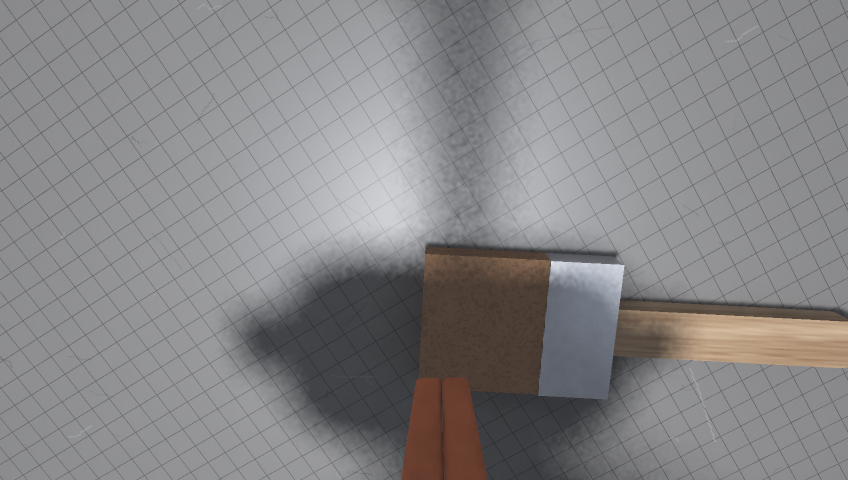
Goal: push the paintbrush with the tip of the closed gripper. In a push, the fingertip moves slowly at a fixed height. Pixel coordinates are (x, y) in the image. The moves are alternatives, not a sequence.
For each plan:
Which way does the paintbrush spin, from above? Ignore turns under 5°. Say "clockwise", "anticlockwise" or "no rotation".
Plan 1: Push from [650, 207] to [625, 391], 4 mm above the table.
clockwise
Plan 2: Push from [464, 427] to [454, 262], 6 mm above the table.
clockwise
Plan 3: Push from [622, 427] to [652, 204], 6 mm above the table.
anticlockwise
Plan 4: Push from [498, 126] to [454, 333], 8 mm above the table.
anticlockwise
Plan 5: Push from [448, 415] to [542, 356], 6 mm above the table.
clockwise
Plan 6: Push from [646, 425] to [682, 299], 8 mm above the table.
anticlockwise
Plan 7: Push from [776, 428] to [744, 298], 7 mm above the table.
anticlockwise
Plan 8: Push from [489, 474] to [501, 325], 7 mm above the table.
clockwise
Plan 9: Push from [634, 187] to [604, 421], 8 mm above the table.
clockwise
